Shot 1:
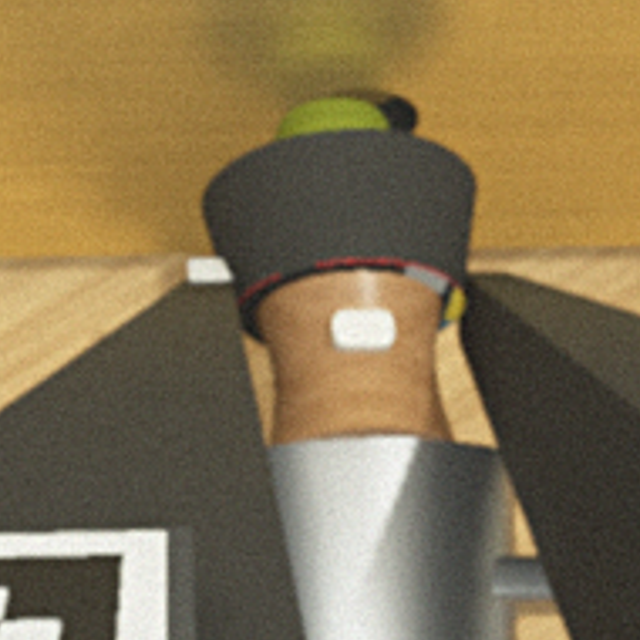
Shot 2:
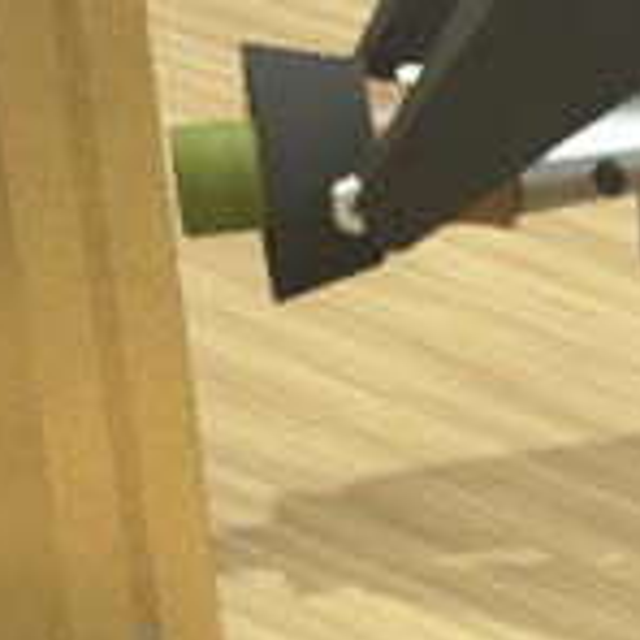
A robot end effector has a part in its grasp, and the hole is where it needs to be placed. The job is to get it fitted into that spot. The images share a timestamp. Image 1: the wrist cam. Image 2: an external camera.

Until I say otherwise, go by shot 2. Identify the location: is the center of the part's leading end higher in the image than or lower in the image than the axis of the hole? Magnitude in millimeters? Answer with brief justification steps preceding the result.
Tip at [177, 182], hole at [155, 203]
Gap along the axis ≈ 2.4 mm
Pushed straight in, it lands at [153, 185]
Its miss has a component of 19.0 px toward the top of the picture
Scale that way ≈ 10.21 px/mm
Offset = 19.0 / 10.21 = 1.9 mm
=> higher, 1.9 mm
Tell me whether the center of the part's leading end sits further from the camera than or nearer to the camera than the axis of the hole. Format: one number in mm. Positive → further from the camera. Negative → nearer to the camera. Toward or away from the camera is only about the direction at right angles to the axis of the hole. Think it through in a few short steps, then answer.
Shot 2: tip at [177, 182], hole at [155, 203]
Shot 1: tip at [331, 128], hole at [356, 124]
Let g be the gap along the axis, d the offset away from shot 2's camera, and s the offset downward in shot 2
s ≈ -1.9 mm
In shot 2 it looks 2.5 mm out along the axis: 1.0 g - 0.03 d = 2.5
In shot 1 it looks -2.5 mm across the axis (right is positive): 0.89 d - 0.46 s = -2.5
Solving: g = 2.4 mm, d = -3.8 mm
=> -3.8
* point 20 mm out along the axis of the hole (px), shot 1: [375, 305]
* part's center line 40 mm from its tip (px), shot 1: [370, 540]
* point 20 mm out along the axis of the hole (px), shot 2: [350, 184]
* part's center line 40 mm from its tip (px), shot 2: [568, 141]
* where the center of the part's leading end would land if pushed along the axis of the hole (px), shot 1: [329, 108]
